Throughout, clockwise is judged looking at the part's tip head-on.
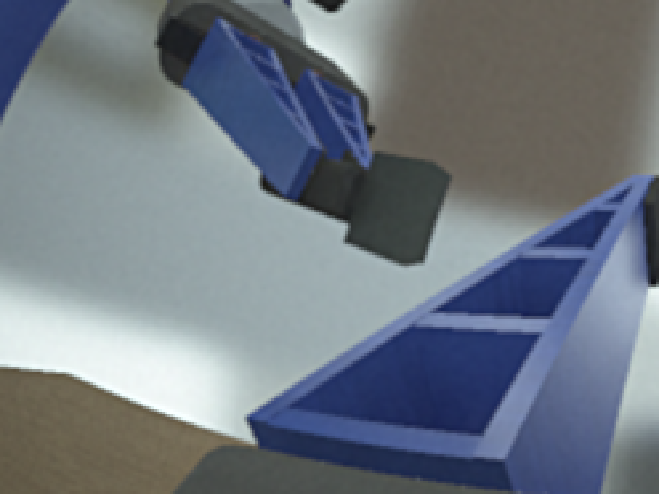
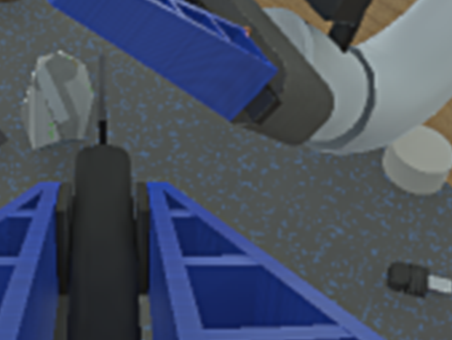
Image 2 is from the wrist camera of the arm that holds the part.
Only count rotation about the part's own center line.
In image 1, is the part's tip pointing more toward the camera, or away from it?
toward
